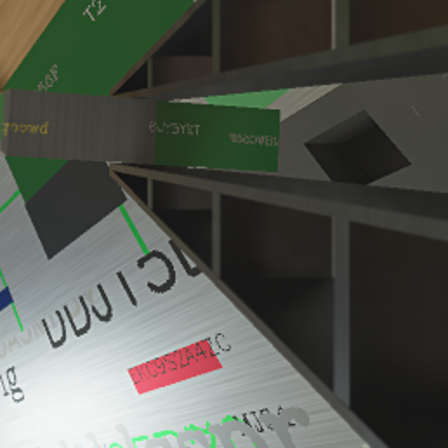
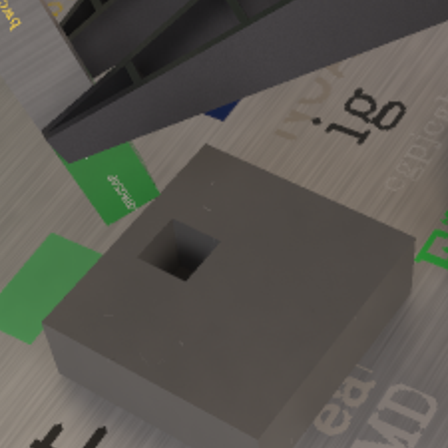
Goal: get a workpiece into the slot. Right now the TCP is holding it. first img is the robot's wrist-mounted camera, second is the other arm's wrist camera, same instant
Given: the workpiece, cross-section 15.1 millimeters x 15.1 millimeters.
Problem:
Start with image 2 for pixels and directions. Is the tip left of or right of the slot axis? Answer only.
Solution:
left
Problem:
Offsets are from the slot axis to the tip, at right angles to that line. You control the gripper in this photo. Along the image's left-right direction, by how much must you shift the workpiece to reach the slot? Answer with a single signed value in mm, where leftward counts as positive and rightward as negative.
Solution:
-10.5 mm
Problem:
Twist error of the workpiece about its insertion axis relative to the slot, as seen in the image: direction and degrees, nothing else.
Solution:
clockwise 34°
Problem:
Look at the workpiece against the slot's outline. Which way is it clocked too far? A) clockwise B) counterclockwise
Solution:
A
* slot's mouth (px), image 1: (353, 153)
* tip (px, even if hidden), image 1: (256, 141)
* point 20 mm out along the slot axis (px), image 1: (306, 154)
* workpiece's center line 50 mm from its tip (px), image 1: (72, 128)
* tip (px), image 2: (126, 193)
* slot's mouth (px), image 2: (178, 249)
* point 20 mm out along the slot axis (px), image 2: (169, 195)
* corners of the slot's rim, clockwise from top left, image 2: (172, 217), (221, 241), (185, 282), (136, 257)
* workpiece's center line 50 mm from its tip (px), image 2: (27, 43)
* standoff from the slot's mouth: 22.3 mm
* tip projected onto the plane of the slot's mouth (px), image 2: (139, 253)
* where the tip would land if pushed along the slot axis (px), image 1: (307, 140)
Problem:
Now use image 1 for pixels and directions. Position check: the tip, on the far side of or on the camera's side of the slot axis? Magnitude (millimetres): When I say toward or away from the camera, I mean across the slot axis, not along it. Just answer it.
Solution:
far side, 9.9 mm
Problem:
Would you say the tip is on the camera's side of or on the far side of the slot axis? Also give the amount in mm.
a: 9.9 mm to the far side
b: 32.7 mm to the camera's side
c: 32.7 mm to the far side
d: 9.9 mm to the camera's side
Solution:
a
